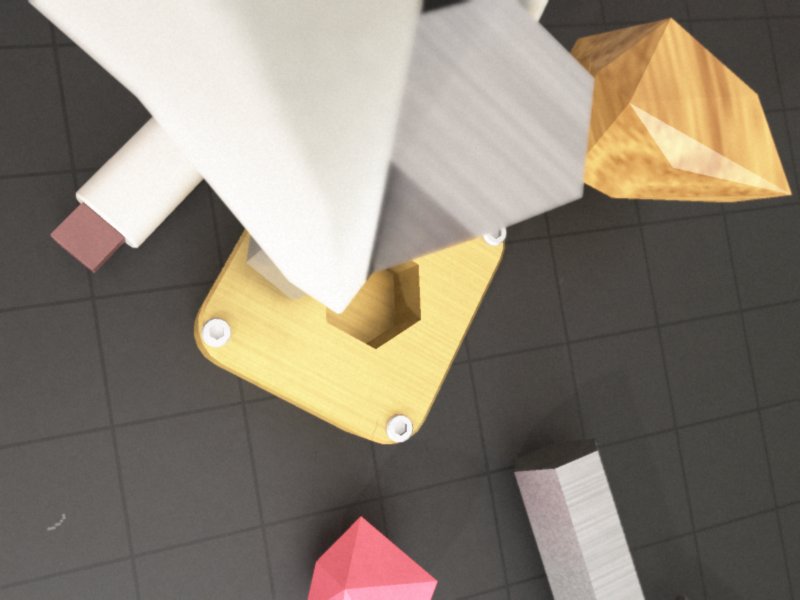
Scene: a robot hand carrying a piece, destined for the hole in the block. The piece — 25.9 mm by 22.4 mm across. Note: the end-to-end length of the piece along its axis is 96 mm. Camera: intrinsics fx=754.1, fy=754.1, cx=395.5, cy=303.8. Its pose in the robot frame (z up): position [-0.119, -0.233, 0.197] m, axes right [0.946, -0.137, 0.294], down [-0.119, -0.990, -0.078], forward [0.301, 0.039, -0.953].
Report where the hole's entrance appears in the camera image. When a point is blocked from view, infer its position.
[373, 292]

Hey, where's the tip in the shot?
[301, 242]

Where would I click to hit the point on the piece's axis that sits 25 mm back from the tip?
[328, 224]

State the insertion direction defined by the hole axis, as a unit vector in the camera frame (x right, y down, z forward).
[-0.29, 0.08, 0.95]

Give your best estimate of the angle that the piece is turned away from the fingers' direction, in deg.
24

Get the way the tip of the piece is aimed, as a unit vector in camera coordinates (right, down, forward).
[-0.32, 0.06, 0.95]

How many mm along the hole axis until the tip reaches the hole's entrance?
7.4 mm

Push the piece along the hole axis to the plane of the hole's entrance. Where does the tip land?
[295, 247]

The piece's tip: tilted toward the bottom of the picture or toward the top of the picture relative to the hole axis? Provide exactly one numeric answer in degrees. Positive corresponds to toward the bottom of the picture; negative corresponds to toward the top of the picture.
-1

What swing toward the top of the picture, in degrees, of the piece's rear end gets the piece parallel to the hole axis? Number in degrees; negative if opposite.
1

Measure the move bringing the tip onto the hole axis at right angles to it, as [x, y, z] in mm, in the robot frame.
[17.0, -12.5, 0.0]

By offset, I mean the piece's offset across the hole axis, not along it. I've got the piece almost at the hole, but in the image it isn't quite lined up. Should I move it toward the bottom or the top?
bottom

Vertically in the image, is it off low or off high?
High

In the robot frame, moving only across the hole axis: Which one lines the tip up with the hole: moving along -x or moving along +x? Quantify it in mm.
17.0 mm +x

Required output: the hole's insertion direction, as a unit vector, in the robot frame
[0.00, 0.00, -1.00]

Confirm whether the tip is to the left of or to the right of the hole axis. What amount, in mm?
18.6 mm left

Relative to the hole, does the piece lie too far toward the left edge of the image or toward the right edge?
It lies too far toward the left edge.

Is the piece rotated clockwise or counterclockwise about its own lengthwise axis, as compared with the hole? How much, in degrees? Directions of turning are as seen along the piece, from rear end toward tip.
10 degrees clockwise

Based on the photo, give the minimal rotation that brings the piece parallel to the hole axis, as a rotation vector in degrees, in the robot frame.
[-1, -1, 0]

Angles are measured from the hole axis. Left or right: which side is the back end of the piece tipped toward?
Right

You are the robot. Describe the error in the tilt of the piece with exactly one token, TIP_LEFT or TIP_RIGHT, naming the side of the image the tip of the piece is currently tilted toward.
TIP_LEFT
